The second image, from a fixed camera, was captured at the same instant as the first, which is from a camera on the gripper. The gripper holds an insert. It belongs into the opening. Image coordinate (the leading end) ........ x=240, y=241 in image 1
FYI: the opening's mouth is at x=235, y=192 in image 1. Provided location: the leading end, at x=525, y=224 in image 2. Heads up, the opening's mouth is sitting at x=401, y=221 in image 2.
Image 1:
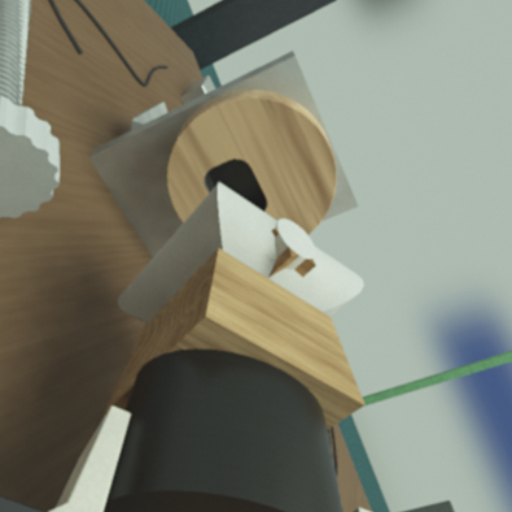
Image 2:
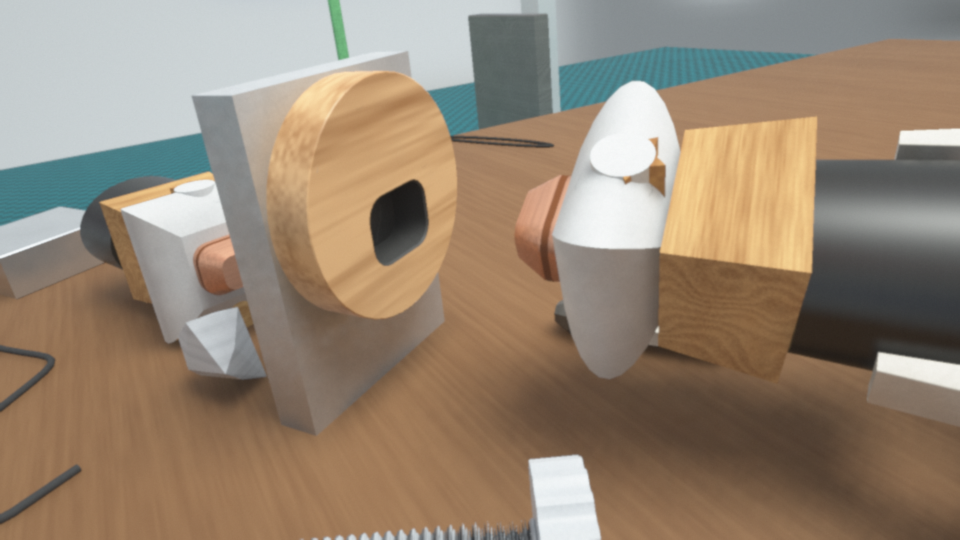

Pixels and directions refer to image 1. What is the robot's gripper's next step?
Swing the insert's back end 8° toward the camera, pivoting on its leading end. Turn it 26° clockwise, as seen from its back end. Shift the insert 3.1 mm left and 1.0 mm toward the camera. Then guide it straight in.
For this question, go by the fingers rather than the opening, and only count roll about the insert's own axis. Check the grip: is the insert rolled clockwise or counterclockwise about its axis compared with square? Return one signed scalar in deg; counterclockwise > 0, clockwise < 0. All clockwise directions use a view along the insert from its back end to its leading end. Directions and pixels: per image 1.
-9
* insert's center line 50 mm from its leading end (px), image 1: x=234, y=345
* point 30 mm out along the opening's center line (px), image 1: x=233, y=223
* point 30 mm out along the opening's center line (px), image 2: x=484, y=230
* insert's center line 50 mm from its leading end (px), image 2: x=708, y=244
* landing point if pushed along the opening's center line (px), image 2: x=404, y=212
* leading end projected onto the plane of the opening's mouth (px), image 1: x=242, y=195
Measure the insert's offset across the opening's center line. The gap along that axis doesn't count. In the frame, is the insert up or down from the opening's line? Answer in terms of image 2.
It's up from the line in the frame.
